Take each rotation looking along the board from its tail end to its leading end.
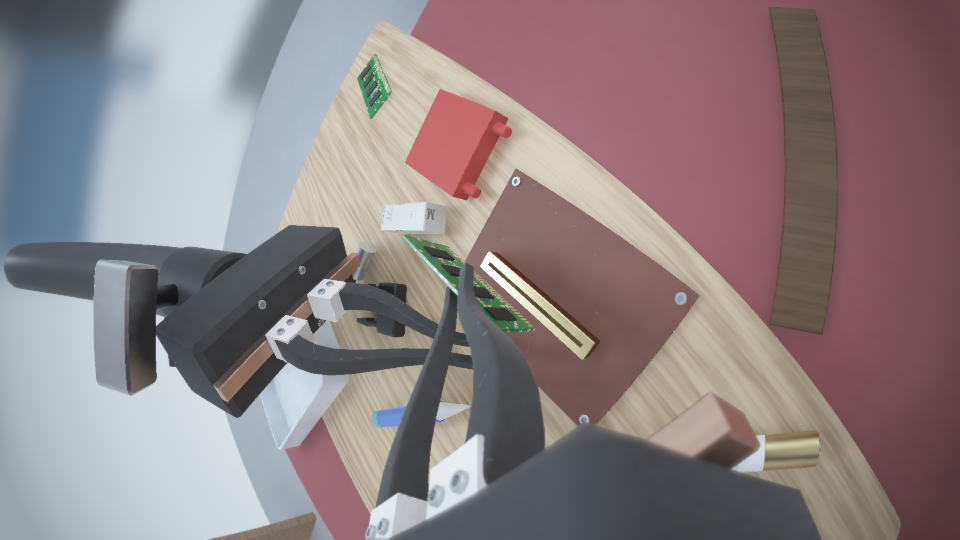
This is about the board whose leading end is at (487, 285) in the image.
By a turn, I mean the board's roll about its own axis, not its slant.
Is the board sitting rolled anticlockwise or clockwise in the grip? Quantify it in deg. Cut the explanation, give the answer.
10.5 degrees anticlockwise
